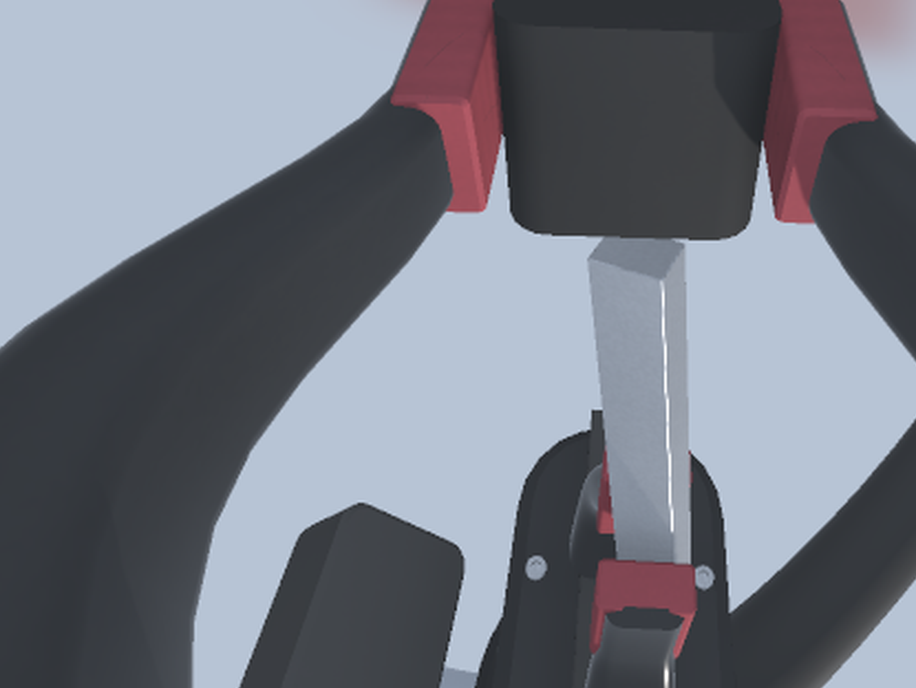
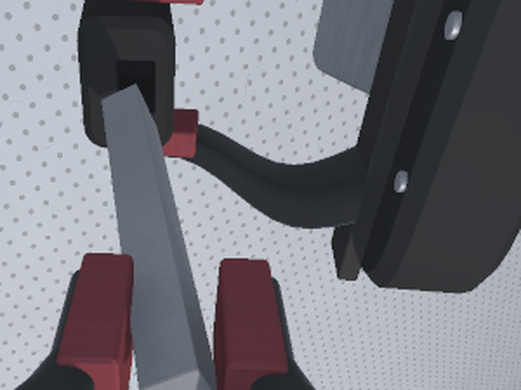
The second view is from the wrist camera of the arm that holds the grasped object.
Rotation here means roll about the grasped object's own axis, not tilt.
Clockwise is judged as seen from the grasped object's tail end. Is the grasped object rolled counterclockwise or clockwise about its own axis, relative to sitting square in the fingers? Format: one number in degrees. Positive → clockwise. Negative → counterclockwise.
-24

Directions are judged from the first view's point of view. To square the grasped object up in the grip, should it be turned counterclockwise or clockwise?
counterclockwise
